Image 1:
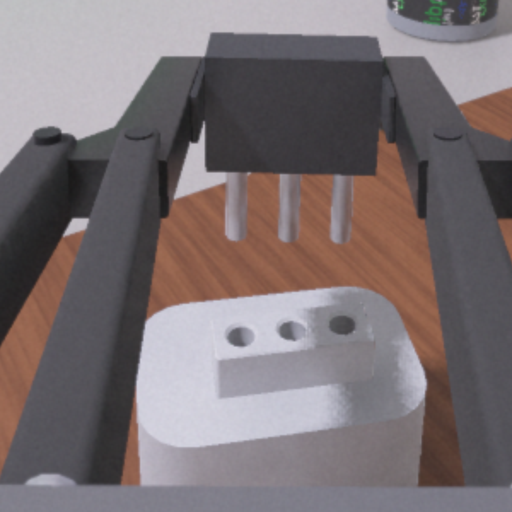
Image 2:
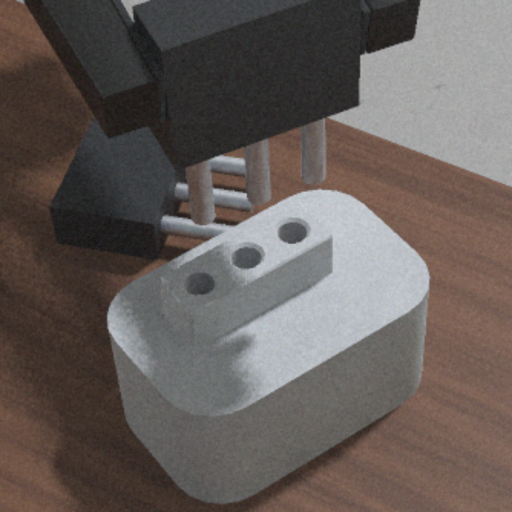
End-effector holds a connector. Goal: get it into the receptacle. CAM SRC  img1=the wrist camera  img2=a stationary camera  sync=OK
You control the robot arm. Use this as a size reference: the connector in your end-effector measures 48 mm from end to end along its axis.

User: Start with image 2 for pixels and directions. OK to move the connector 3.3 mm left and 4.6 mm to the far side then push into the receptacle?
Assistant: Not yet. Twist the connector 11° counterclockwise, as seen from its back end. Then make that move, and slide it straight in.
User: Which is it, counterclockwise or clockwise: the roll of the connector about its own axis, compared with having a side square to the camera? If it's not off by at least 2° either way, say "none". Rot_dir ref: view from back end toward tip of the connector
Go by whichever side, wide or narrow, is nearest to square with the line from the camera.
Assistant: Counterclockwise
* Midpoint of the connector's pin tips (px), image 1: (288, 236)
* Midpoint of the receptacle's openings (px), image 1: (292, 328)
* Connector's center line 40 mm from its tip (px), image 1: (293, 78)
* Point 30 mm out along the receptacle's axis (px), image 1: (295, 218)
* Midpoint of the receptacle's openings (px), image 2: (246, 255)
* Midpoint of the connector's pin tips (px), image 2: (258, 196)
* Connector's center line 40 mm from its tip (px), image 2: (249, 30)
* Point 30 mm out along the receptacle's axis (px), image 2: (238, 148)
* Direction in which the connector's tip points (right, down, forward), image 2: [0.06, 0.57, 0.82]
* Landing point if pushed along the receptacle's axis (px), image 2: (263, 270)
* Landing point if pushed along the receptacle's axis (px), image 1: (287, 311)
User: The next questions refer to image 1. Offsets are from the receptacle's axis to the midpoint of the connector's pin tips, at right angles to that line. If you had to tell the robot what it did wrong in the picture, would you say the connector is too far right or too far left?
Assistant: I'd say it's too far left.
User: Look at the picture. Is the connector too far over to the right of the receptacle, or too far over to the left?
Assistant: left
